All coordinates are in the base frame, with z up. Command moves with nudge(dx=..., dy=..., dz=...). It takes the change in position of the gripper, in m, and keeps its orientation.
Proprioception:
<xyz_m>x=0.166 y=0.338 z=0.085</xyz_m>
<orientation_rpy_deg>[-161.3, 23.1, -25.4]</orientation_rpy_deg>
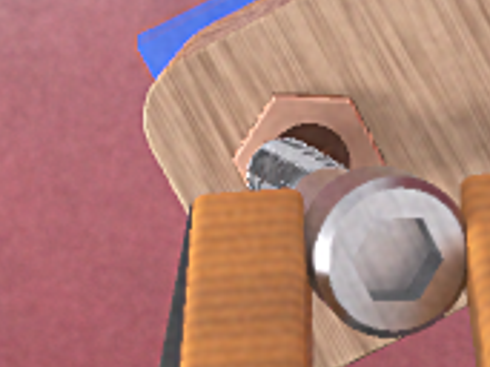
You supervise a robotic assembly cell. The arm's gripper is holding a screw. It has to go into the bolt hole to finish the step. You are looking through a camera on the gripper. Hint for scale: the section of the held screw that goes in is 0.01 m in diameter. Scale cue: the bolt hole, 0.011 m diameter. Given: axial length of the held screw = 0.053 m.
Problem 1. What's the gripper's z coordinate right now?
0.085
